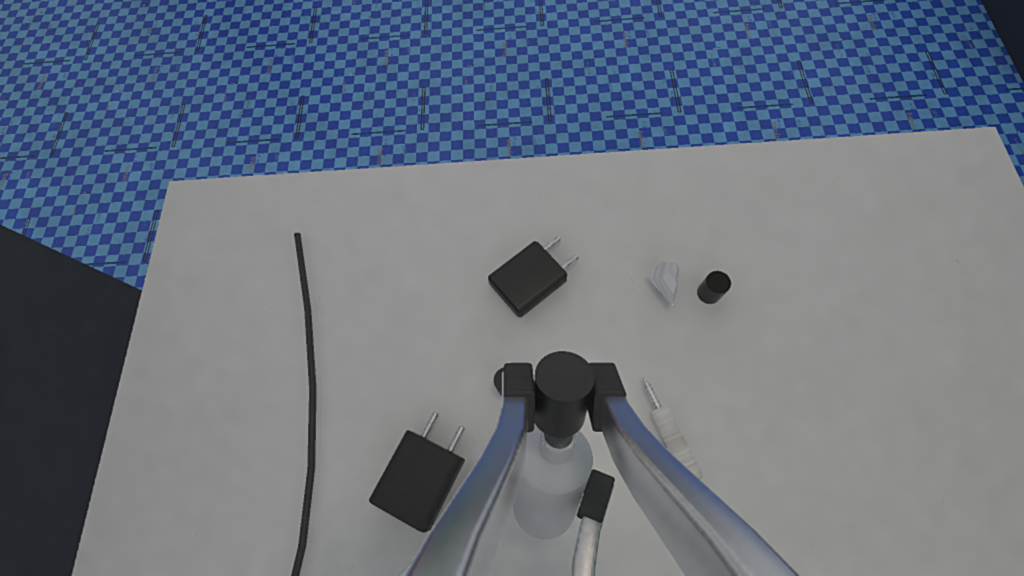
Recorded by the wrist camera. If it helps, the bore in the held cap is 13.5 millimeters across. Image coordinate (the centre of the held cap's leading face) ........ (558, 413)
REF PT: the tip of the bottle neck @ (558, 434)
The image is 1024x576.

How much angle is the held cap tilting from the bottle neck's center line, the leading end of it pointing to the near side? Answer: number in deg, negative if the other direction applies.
+2
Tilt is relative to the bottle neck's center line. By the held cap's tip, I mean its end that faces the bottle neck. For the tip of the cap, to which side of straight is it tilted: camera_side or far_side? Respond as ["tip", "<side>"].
["tip", "camera_side"]
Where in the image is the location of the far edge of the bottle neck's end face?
(561, 418)
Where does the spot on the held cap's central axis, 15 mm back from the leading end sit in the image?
(562, 386)
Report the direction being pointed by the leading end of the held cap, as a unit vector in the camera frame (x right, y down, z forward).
[-0.02, 0.68, 0.73]
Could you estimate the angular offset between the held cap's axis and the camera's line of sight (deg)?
29
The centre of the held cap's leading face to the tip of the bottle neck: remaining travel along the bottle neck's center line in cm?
1.63 cm
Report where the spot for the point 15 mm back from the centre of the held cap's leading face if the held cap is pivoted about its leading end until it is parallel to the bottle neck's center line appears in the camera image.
(563, 388)
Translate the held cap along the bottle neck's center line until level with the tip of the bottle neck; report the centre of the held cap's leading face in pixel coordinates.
(554, 436)
